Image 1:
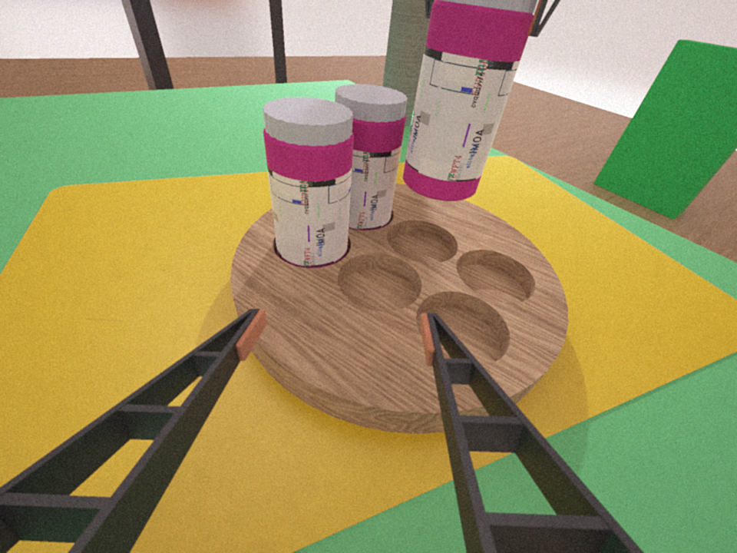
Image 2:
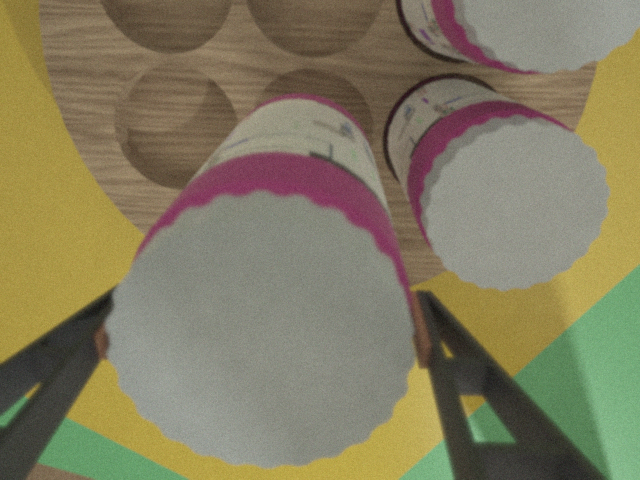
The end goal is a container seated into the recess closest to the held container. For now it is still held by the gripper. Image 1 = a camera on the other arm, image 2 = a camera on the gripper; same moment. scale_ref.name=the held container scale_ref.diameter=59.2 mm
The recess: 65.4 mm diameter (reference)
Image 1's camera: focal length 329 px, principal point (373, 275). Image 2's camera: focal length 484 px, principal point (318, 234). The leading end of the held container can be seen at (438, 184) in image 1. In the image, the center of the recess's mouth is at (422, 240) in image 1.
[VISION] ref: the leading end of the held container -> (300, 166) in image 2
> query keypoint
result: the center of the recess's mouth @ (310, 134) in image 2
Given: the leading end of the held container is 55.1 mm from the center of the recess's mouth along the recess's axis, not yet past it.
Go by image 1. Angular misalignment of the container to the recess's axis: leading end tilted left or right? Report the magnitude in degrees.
0°
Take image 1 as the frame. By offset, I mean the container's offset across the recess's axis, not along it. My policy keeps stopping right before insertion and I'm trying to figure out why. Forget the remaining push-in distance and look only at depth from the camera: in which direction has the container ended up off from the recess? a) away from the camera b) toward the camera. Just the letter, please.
a
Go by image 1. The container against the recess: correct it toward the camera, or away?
toward the camera
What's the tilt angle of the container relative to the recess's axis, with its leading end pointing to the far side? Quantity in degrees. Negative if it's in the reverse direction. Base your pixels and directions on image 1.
-1
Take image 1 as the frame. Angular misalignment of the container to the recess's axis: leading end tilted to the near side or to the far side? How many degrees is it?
near side, 1°
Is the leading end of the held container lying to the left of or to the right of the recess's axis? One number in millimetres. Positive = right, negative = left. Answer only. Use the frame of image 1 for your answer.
2
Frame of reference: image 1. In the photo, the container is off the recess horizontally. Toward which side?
The right side
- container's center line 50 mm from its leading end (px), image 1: (455, 117)
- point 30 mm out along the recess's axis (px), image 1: (429, 211)
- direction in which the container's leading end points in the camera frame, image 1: [-0.11, 0.75, 0.65]
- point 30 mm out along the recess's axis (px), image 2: (307, 148)
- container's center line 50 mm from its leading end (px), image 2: (291, 211)
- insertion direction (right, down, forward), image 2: [0.03, -0.40, 0.92]
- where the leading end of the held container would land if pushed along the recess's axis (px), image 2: (307, 137)
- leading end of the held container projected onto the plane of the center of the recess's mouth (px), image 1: (424, 239)
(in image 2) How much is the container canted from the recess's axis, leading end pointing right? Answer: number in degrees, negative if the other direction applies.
0
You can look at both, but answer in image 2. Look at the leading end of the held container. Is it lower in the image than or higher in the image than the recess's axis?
lower
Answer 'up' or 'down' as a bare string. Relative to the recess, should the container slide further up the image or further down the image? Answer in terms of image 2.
up
